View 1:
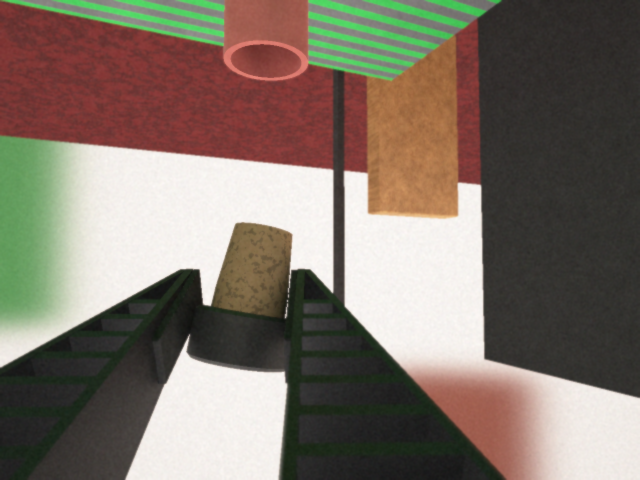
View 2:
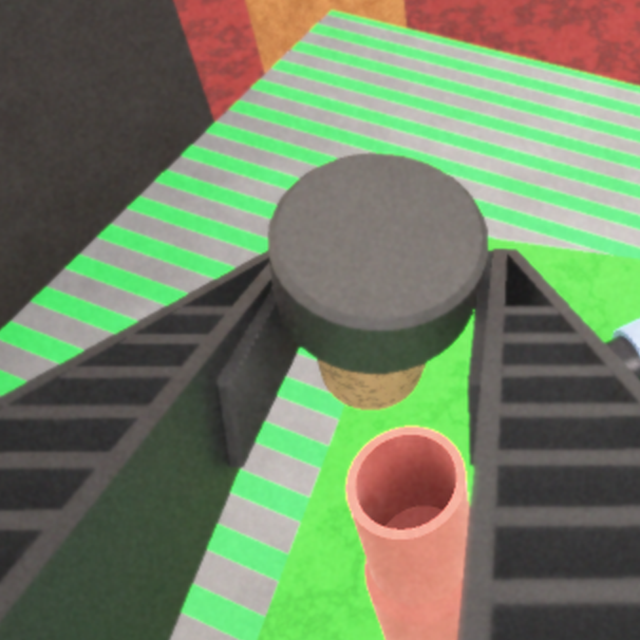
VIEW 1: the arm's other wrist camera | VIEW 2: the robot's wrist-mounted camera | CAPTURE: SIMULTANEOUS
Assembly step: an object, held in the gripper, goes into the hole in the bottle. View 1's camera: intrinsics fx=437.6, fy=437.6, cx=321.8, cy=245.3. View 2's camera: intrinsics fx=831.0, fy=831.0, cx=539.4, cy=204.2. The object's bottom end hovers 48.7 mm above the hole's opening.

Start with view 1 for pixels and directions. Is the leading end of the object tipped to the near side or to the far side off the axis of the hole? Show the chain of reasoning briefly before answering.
If it were straight, the object would be seen about 85° from end-on
It's seen about 80° from end-on
Its tail end leans 85 - 80 = 5° to the near side, so its leading end points to the far side
=> Far side

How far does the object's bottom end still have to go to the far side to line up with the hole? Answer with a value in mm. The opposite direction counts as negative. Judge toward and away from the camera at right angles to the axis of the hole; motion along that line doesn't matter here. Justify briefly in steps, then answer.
View 1: leading end at x=264, y=230, hole at x=266, y=62
View 2: leading end at x=372, y=363, hole at x=406, y=480
Let g be the gap along the axis, d the offset away from view 1's camera, and s the offset to the right in view 1
s ≈ -0.2 mm
In view 1 it looks 42.0 mm out along the axis: 0.9 g + 0.44 d = 42.0
In view 2 it looks 18.3 mm out along the axis: 0.45 g + 0.83 d + 0.34 s = 18.3
Solving: g = 48.8 mm, d = -4.3 mm
=> 4.3

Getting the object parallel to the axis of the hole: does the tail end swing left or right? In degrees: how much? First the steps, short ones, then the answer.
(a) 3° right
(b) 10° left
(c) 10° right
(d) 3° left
Leading end at x=264, y=230
30 mm back along its center line: x=242, y=341
If it were straight, that would be at x=263, y=342
The difference has a component of 20.2 px left
At about 3.84 px/mm, that's 20.2 / 3.84 = 5.3 mm
Its tail end leans asin(5.3 / 30) = 10° that way, so its leading end points right
=> c
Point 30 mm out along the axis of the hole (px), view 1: x=265, y=165
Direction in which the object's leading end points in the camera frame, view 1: [0.16, -0.97, 0.16]
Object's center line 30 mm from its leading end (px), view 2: x=380, y=254
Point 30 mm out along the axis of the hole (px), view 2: x=390, y=401
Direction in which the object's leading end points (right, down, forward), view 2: [-0.19, 0.61, 0.77]
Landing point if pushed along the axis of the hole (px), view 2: x=403, y=500
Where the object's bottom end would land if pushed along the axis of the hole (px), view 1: x=265, y=54

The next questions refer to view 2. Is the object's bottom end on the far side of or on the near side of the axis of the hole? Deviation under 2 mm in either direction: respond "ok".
Near side

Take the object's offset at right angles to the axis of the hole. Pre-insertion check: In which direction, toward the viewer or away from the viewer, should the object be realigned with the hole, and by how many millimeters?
Away from the viewer, 4.1 mm
